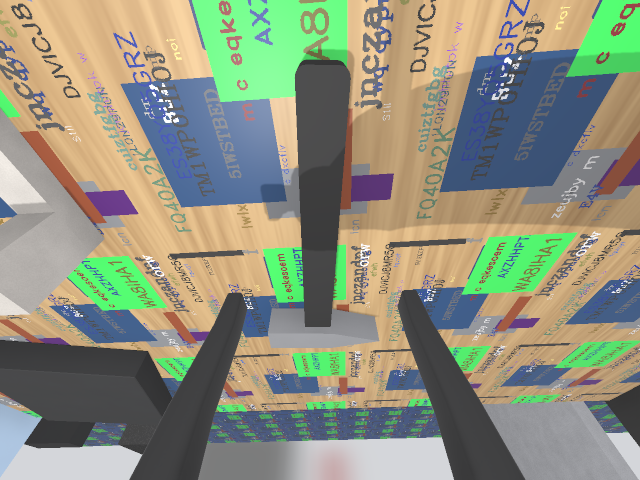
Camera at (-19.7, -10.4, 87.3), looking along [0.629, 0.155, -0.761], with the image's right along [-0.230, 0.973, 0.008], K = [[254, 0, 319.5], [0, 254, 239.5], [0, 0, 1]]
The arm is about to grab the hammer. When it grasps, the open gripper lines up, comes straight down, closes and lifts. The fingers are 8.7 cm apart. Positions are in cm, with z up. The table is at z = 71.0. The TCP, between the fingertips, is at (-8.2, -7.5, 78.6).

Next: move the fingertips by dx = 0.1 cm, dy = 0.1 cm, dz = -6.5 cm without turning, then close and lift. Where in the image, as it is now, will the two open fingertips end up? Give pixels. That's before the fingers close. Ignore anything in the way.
(264, 231) and (378, 229)

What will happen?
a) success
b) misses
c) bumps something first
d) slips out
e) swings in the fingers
e

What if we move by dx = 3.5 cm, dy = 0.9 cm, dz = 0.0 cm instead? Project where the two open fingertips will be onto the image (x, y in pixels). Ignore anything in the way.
(256, 334) and (389, 332)

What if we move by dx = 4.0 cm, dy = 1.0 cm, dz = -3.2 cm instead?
(265, 299) and (379, 297)
